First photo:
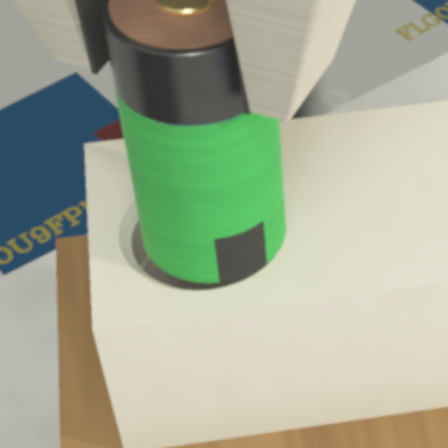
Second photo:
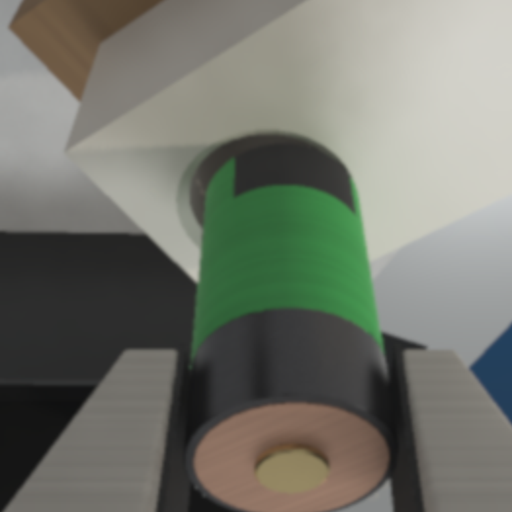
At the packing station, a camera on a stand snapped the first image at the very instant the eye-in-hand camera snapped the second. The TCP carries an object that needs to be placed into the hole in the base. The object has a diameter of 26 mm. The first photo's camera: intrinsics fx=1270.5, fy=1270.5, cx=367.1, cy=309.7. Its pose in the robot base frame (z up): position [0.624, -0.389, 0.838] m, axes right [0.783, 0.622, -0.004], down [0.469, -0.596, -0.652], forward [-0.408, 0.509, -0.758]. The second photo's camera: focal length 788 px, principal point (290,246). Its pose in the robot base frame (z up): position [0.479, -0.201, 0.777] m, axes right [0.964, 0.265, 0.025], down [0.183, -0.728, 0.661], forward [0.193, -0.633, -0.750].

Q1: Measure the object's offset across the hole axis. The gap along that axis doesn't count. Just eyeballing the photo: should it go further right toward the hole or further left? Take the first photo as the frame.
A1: It should go further left.
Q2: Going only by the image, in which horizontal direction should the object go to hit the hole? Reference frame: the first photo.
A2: Leftward
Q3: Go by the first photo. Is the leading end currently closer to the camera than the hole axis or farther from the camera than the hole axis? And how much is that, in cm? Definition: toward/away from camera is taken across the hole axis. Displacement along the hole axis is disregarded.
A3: 0.14 cm closer
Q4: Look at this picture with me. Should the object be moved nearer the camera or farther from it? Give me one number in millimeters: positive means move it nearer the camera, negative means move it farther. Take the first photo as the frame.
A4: -1.4 mm
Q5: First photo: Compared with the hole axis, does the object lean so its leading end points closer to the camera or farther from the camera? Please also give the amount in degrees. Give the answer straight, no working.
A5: 0°
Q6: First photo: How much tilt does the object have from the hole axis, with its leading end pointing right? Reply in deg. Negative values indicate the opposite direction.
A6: 0
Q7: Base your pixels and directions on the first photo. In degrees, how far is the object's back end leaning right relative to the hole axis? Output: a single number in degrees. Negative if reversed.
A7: 0
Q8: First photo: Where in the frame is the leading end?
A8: (214,231)
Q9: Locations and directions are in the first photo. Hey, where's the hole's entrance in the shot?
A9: (202,228)
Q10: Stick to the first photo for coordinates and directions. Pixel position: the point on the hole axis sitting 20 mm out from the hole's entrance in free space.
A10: (190,146)
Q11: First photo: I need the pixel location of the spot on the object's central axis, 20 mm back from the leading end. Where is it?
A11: (204,148)
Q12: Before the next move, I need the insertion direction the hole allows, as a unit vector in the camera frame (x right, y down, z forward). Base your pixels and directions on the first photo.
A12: [0.00, 0.65, 0.76]
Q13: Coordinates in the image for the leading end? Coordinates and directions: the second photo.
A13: (282,207)
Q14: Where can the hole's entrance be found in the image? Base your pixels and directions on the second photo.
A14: (267,206)
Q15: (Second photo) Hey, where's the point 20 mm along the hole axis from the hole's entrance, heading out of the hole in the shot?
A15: (267,289)
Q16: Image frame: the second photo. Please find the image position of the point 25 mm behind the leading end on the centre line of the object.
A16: (286,314)
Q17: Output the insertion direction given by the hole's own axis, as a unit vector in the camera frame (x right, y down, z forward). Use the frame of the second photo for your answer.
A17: [-0.02, -0.66, 0.75]
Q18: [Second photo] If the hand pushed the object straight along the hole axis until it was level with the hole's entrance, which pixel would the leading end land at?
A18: (282,206)
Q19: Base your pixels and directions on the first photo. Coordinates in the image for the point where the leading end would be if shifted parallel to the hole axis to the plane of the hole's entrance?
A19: (215,232)
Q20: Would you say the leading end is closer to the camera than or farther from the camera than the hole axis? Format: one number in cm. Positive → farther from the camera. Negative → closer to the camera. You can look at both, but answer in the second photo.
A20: 0.00
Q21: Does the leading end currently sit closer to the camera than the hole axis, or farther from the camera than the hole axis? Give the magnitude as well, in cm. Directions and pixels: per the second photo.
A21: 0.00 cm
